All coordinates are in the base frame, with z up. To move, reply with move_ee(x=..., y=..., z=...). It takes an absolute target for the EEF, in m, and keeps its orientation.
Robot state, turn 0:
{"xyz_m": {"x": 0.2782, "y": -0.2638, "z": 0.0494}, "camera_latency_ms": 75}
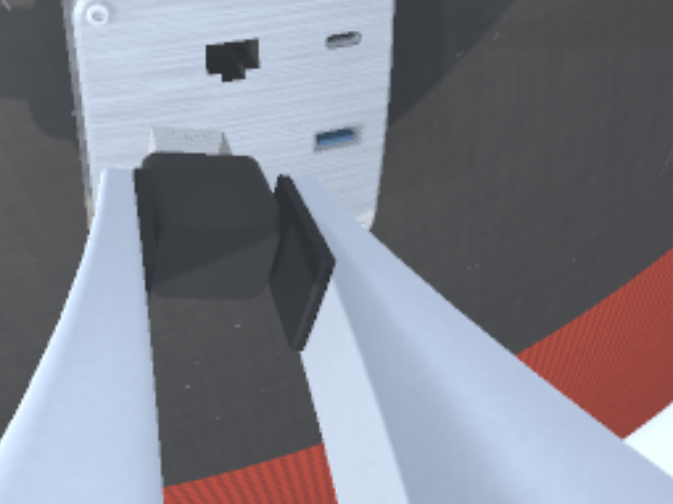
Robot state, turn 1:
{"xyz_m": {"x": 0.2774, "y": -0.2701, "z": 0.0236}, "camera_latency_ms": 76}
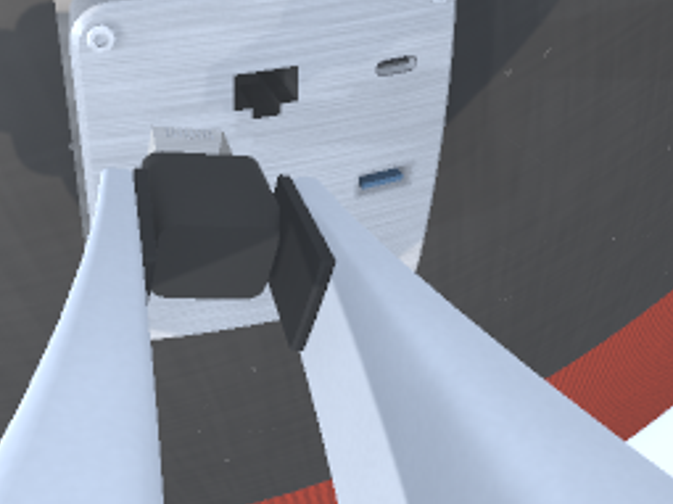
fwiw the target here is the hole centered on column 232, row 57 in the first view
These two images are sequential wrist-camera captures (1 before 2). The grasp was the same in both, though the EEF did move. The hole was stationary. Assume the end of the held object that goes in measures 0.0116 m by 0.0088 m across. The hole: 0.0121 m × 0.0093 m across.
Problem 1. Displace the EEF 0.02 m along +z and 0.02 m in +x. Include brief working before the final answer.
Now at {"x": 0.2774, "y": -0.2701, "z": 0.0236}
Move by {"x": 0.0200, "y": 0.0000, "z": 0.0200}
x: 0.2774 + 0.0200 = 0.2974
y: -0.2701 + 0.0000 = -0.2701
z: 0.0236 + 0.0200 = 0.0436
Final answer: move_ee(x=0.2974, y=-0.2701, z=0.0436)
